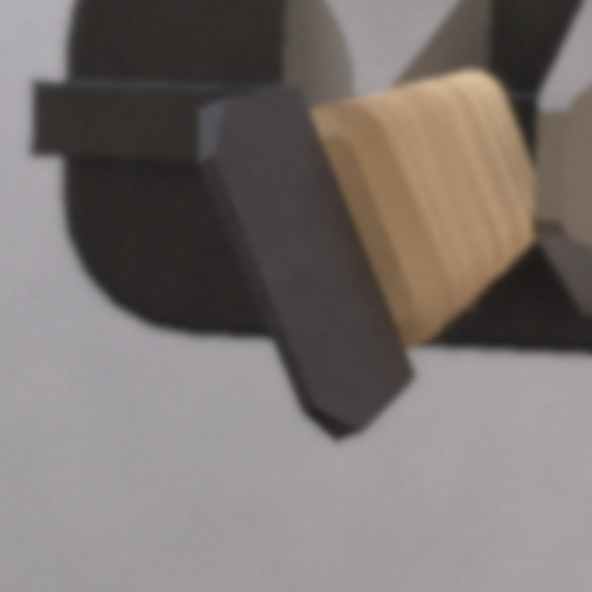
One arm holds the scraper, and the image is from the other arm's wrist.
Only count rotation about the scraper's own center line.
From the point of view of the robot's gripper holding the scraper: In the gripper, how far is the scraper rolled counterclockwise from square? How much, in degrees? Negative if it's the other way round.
-24.6
